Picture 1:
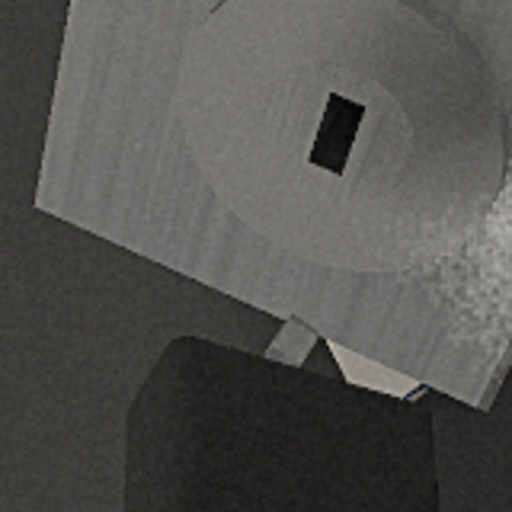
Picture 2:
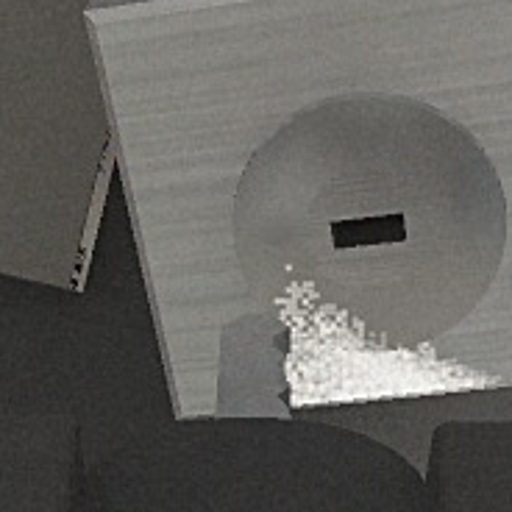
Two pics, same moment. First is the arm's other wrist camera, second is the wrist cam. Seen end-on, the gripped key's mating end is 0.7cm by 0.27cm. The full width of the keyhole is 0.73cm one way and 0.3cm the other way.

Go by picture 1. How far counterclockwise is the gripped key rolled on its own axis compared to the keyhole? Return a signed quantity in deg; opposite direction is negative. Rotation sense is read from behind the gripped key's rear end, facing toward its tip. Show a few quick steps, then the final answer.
Across its tip, its midline runs from (285, 321) to (313, 339)
Matched to the keyhole, that would run from (284, 323) to (314, 336)
So it's rolled about 11° clockwise
Final answer: -11
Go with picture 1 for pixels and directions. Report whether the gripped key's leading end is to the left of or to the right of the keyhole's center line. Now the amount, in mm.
right, 5.2 mm
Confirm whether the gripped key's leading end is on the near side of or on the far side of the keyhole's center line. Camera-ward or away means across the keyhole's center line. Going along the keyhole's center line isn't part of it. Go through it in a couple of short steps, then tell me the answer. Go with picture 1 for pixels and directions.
Picture 1: tip at (299, 330), keyhole at (336, 134)
Picture 2: tip at (258, 325), keyhole at (368, 231)
Let g be the gap along the axis, d the offset away from picture 1's camera, and s the offset to the right in picture 1
s ≈ 5.2 mm
In picture 1 it looks 14.6 mm out along the axis: 0.64 g + 0.77 d - 0.02 s = 14.6
In picture 2 it looks -9.9 mm across the axis (right is positive): -1.0 d + 0.07 s = -9.9
Solving: g = 10.6 mm, d = 10.3 mm
Final answer: far side
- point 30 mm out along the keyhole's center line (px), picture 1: (191, 377)
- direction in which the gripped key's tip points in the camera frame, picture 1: [0.37, -0.65, 0.66]
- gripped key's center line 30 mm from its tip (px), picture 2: (254, 491)
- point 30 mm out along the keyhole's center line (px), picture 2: (357, 373)
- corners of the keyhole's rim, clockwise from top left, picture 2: (329, 221), (403, 212), (407, 240), (334, 249)
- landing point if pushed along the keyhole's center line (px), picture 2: (267, 278)
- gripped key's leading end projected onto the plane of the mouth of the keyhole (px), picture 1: (343, 250)
